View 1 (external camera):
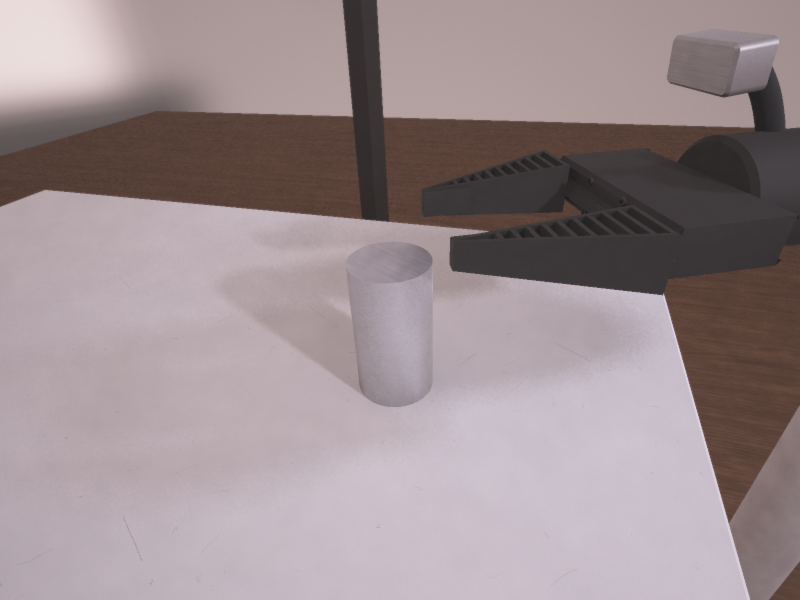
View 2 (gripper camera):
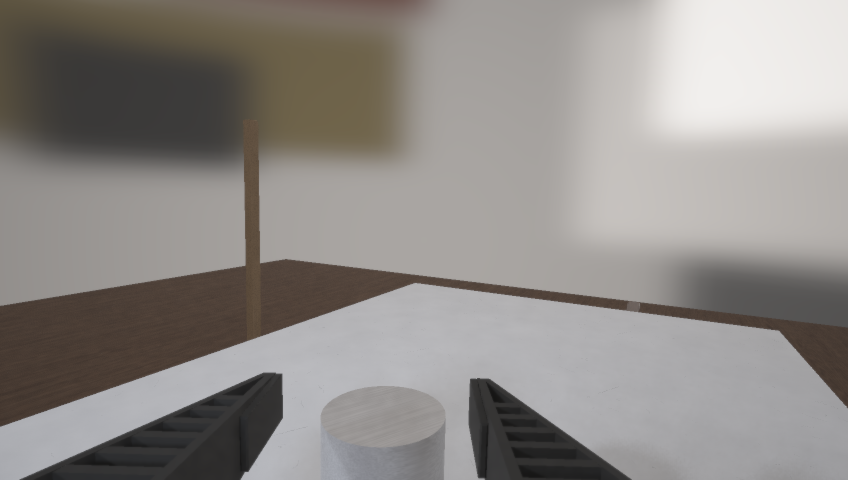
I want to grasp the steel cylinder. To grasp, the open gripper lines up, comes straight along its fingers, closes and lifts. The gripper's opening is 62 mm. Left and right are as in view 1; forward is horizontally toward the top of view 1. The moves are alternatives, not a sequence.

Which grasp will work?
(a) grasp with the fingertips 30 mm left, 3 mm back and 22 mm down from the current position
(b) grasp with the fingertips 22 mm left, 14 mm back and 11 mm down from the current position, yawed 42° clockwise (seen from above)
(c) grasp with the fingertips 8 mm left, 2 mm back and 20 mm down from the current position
(a)

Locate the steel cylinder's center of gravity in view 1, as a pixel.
(392, 325)

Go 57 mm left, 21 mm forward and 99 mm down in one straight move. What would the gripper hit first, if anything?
The steel cylinder
